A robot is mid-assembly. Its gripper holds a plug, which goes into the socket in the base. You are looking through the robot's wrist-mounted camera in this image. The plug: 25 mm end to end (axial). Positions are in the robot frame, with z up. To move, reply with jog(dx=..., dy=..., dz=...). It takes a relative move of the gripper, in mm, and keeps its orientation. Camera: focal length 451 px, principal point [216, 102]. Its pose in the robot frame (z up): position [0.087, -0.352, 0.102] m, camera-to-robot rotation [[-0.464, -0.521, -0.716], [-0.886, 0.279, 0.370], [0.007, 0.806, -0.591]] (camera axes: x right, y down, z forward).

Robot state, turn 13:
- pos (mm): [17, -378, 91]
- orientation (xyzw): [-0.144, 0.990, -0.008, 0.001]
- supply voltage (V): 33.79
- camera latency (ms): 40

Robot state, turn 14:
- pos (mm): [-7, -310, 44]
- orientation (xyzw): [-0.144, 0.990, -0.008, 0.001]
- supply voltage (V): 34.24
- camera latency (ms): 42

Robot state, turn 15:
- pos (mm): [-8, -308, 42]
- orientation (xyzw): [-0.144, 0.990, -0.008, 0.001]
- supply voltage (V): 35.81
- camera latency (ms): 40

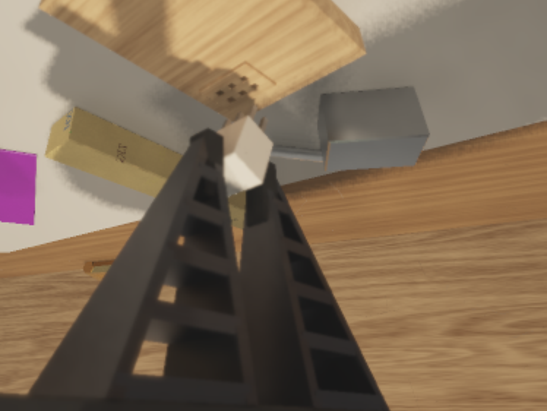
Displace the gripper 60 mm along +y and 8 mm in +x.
jog(dx=8, dy=60, dz=0)

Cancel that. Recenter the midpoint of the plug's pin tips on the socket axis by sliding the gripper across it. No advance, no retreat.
jog(dx=-1, dy=3, dz=0)
